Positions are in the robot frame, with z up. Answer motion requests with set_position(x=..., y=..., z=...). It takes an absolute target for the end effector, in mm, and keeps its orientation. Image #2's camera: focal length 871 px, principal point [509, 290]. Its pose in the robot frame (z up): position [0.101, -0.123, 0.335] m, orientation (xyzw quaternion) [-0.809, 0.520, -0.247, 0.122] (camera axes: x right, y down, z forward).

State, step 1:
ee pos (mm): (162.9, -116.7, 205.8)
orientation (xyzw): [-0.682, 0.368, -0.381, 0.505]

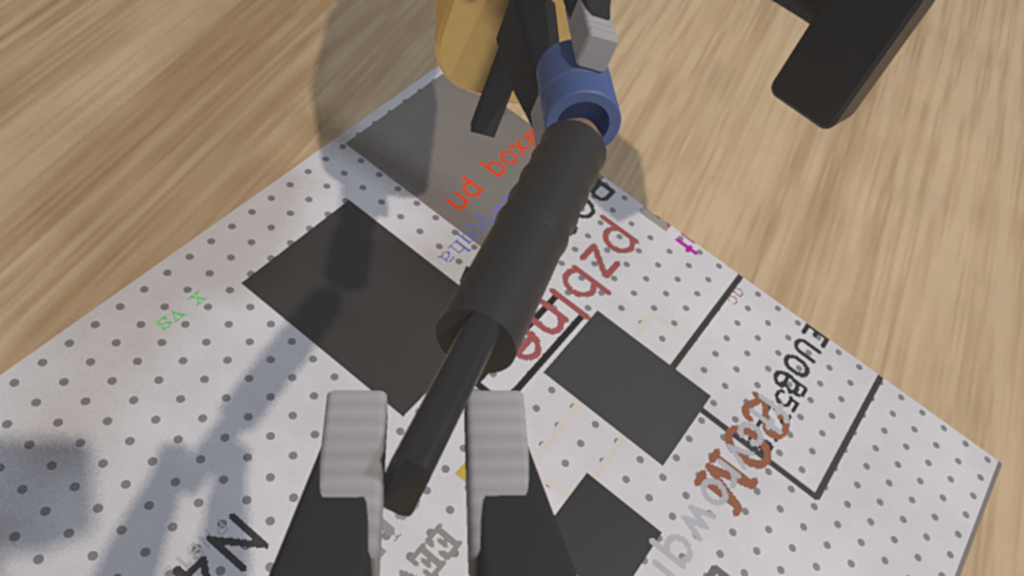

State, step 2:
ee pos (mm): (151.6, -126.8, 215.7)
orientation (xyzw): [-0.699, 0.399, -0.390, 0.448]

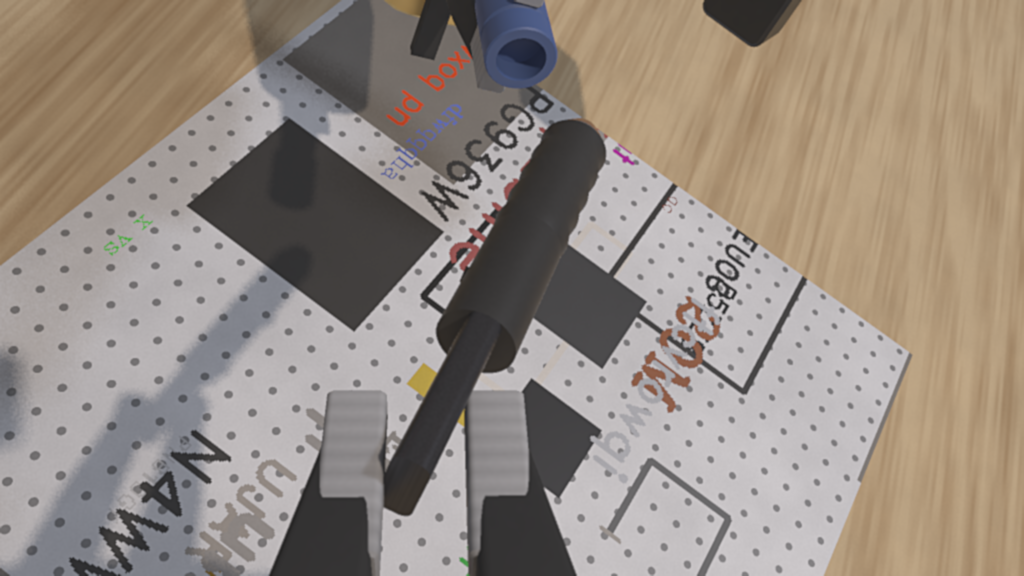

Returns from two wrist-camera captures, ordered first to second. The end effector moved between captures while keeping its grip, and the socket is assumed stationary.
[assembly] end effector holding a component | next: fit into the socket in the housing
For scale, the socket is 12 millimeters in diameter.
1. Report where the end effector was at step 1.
(162.9, -116.7, 205.8)
